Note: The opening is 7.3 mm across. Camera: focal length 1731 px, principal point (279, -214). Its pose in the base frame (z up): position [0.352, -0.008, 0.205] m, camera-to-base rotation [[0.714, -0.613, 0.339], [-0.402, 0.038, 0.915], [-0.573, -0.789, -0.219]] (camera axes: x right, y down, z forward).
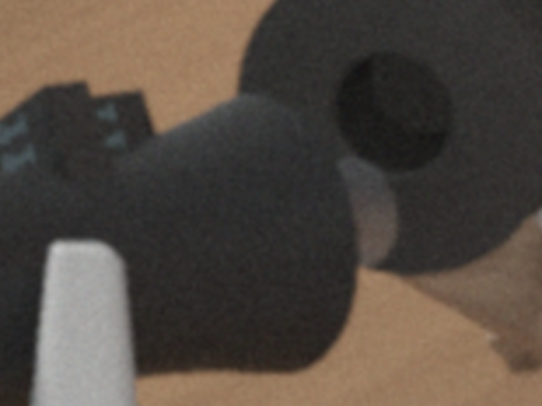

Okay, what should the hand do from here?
Swing the grasped insert's tail end 28° right and 6° down in the image, pivoting on its tip. Shift the grasped insert 1 mm right and 5 mm up in the image. Then guide it straight in.
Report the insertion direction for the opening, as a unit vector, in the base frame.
[0.63, 0.72, -0.30]
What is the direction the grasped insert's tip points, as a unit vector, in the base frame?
[0.74, 0.33, -0.58]
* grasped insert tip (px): (360, 210)
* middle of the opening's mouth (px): (390, 116)
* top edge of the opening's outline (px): (391, 58)
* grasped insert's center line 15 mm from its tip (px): (169, 253)
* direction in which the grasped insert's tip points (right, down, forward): [0.73, 0.01, 0.69]
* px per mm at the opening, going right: 16.0
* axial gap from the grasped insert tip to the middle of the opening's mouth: 2 mm
